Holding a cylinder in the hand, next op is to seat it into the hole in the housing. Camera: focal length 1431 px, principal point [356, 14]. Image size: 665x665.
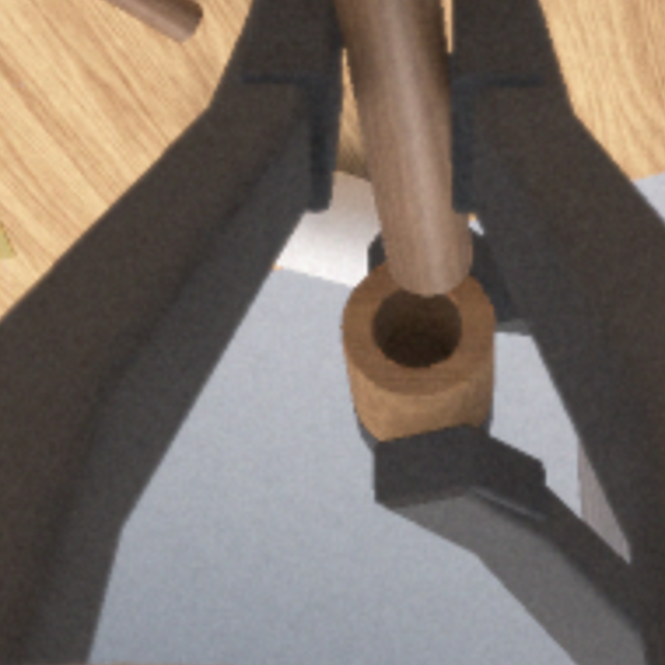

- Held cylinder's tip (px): [429, 257]
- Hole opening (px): [417, 324]
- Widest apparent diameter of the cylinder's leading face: 86 px
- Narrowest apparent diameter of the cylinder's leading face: 73 px
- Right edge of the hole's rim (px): [462, 321]
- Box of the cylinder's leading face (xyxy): [387, 221, 472, 294]
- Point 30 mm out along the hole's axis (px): [409, 228]
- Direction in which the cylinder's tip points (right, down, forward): [0.12, 0.66, 0.75]
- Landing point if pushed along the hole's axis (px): [432, 298]
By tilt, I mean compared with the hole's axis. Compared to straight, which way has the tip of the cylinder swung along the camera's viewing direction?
Toward the camera
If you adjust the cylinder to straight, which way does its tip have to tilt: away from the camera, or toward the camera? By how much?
Away from the camera, 4 degrees
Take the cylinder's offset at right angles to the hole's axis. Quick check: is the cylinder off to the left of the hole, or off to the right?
It's off to the right.
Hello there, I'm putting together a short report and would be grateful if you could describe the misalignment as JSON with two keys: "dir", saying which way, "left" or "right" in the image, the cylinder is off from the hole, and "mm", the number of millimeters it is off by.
{"dir": "right", "mm": 3}
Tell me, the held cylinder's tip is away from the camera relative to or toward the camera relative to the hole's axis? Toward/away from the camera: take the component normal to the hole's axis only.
Away
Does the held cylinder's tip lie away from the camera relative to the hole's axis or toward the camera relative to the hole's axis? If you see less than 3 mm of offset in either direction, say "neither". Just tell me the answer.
Away
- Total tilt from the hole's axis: 5°
